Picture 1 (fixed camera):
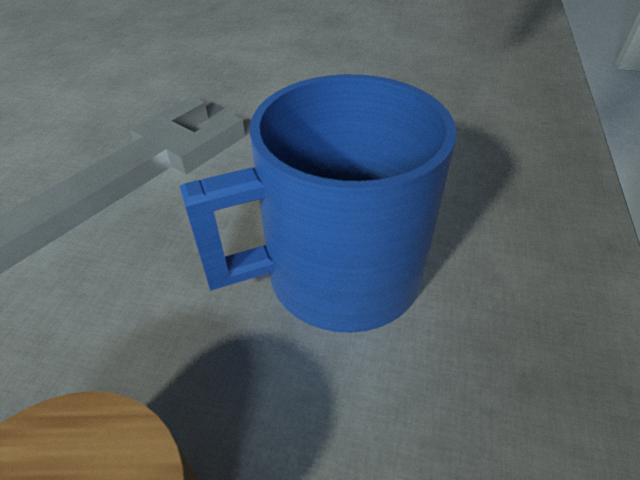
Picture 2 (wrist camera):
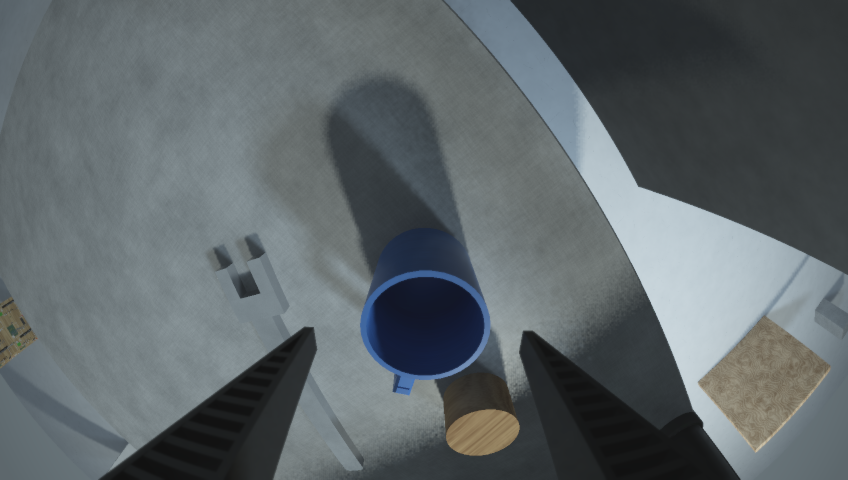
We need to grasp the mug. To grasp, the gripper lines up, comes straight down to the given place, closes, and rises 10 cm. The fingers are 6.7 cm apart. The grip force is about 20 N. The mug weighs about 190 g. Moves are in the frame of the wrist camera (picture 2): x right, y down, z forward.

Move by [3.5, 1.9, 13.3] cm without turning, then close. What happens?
It's held firmly, and lifts cleanly.

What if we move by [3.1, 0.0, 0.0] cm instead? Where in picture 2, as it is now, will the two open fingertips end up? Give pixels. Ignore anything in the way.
[411, 341] and [603, 335]

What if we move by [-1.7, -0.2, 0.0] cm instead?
[268, 330] and [469, 338]

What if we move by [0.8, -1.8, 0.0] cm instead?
[337, 283] and [546, 286]

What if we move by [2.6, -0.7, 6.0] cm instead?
[404, 292] and [538, 292]
